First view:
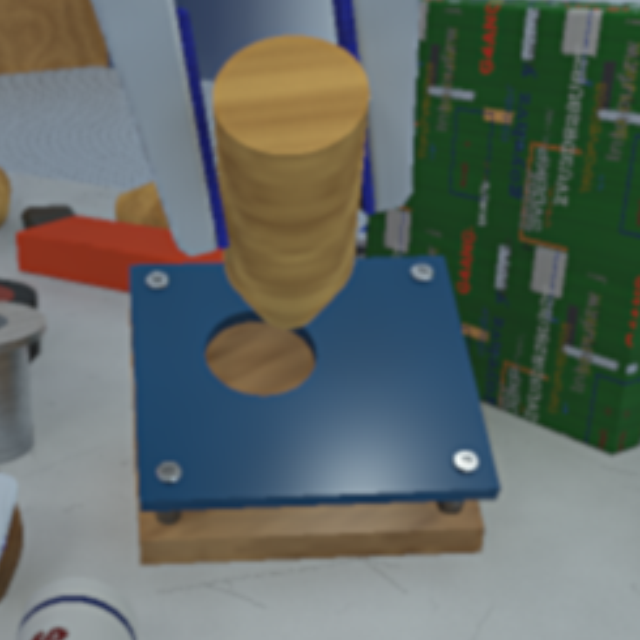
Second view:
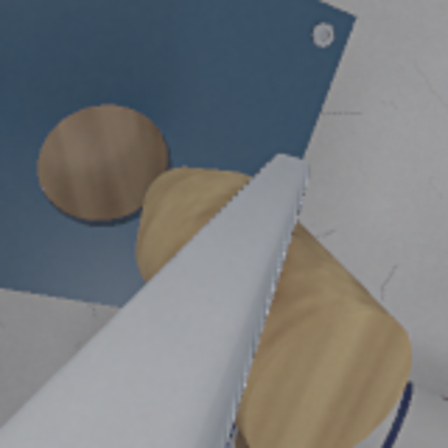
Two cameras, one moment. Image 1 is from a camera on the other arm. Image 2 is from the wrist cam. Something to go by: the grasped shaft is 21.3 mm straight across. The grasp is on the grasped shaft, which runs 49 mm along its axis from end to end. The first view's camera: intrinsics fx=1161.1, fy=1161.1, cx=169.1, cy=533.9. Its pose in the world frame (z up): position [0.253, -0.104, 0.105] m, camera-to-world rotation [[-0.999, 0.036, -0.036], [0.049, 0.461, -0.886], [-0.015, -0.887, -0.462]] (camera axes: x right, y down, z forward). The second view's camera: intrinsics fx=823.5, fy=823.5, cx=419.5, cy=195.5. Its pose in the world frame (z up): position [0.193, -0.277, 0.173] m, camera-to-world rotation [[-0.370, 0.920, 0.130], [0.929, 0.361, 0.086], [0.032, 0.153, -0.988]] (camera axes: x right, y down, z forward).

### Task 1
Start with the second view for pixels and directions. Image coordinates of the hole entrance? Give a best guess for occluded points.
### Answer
(107, 167)
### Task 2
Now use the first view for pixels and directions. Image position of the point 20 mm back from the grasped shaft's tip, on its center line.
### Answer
(289, 229)
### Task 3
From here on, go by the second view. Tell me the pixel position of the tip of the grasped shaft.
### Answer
(179, 199)
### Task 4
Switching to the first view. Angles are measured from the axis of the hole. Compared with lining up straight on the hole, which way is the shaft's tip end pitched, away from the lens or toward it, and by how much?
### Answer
Away from the lens, 9°
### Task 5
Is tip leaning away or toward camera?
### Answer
away
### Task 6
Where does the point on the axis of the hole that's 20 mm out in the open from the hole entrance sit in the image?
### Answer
(269, 275)
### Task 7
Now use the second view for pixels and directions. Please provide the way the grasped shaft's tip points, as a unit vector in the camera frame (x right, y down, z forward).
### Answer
[-0.56, -0.44, 0.70]
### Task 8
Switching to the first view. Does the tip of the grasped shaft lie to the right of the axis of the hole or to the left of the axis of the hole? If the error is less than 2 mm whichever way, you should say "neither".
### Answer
right
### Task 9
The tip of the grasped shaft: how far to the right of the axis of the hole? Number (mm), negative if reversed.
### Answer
+4
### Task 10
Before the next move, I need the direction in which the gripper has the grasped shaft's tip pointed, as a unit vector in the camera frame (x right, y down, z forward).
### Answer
[0.09, 0.40, 0.91]
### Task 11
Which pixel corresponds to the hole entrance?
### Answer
(260, 351)
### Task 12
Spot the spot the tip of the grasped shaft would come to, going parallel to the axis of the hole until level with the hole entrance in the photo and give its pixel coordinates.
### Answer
(278, 377)
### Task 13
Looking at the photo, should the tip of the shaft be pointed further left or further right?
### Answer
It should be pointed further left.
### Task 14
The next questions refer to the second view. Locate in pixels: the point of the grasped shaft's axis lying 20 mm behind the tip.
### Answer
(230, 263)
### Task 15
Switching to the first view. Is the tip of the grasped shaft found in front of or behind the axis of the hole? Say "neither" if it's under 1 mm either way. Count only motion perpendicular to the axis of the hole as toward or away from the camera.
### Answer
in front
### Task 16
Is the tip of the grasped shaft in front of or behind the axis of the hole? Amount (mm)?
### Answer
6 mm in front
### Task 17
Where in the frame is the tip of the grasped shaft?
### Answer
(288, 303)
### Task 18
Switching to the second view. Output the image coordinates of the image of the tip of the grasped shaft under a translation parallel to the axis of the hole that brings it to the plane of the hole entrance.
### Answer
(150, 162)
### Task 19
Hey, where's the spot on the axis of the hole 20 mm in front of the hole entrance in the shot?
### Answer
(131, 205)
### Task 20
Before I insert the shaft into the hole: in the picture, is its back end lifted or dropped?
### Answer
Dropped
